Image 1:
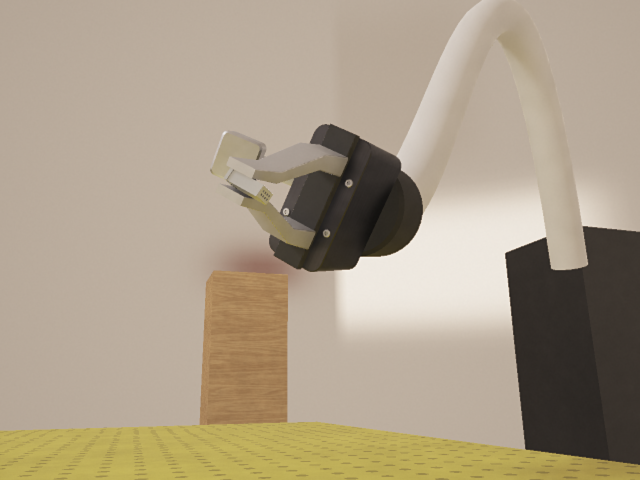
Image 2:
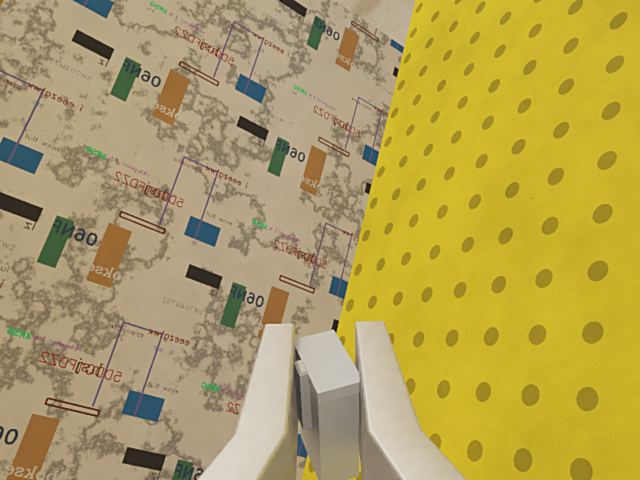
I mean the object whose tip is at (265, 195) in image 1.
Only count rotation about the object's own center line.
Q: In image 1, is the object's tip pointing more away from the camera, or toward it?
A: Toward

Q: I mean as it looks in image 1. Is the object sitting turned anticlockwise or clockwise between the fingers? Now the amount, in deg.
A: Clockwise, 19 degrees
